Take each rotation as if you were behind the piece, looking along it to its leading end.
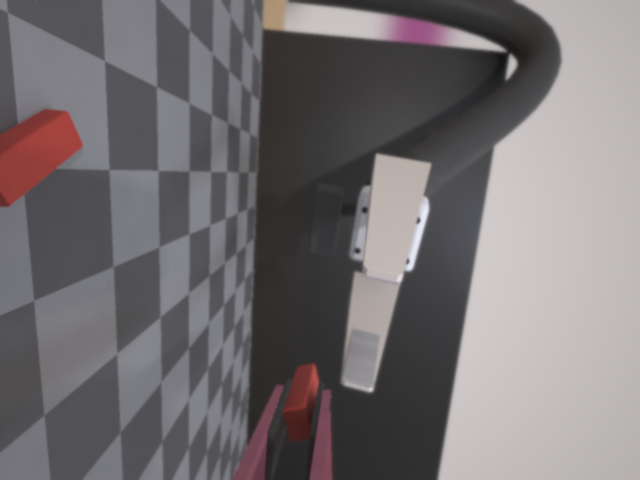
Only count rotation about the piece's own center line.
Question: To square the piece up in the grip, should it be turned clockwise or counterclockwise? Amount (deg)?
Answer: 17° clockwise
